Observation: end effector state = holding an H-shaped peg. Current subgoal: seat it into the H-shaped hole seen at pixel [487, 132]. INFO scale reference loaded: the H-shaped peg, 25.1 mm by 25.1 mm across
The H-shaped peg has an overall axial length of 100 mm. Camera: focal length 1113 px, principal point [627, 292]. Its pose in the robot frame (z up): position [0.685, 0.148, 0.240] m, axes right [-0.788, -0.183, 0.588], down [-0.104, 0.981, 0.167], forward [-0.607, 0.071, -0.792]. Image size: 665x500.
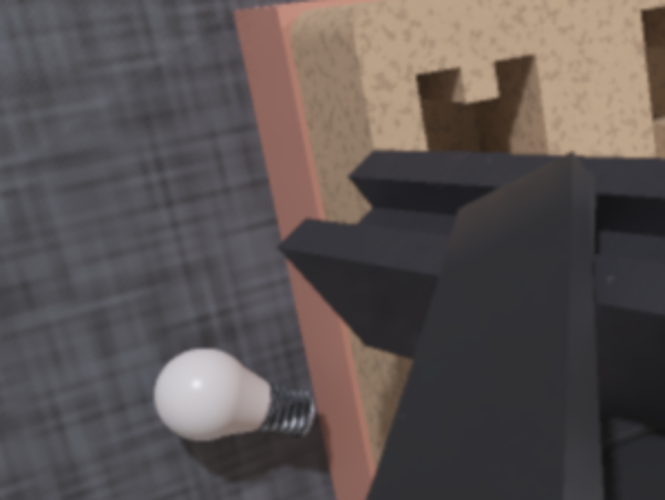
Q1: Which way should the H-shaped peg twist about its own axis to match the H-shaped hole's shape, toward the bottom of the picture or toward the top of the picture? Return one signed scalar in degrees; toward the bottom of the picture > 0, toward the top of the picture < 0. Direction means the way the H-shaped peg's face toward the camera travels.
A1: -30
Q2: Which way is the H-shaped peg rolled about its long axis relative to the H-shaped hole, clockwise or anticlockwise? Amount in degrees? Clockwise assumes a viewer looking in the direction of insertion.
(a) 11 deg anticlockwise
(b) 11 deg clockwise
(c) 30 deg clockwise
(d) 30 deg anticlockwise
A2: d
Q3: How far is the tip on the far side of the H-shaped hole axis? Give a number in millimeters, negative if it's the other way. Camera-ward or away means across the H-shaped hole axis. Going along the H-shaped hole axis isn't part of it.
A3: -28.6
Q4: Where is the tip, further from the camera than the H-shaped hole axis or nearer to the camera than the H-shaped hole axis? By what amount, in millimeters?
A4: nearer, 28.6 mm
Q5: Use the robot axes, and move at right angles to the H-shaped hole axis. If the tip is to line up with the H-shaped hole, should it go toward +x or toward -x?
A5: -x
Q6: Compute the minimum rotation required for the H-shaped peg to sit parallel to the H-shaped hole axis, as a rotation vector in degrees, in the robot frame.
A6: [-4, 6, 0]
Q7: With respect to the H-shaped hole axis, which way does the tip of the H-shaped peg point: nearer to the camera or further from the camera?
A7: nearer
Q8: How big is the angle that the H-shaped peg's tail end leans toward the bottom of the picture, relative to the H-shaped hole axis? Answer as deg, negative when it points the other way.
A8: -4
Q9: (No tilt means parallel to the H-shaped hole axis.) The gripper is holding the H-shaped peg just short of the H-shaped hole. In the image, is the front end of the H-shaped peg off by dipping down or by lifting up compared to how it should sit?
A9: down
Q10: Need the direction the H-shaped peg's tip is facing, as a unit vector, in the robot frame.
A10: [0.11, 0.07, -0.99]
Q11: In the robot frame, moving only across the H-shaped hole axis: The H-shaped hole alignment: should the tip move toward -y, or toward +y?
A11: -y
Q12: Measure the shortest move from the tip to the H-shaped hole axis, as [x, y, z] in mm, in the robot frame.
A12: [-29.2, -25.8, 0.0]
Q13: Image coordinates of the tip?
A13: [366, 248]
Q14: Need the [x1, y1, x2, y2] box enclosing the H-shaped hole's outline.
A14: [417, 56, 551, 208]
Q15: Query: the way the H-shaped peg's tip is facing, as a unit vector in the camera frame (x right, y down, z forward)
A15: [-0.68, -0.11, 0.72]
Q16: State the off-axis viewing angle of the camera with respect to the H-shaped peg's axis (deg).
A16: 30 deg
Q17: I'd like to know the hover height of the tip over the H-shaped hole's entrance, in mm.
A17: 16.2 mm
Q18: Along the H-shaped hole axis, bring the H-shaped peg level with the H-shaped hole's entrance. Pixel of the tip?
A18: [332, 236]
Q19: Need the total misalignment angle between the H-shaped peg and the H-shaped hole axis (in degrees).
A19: 7 deg
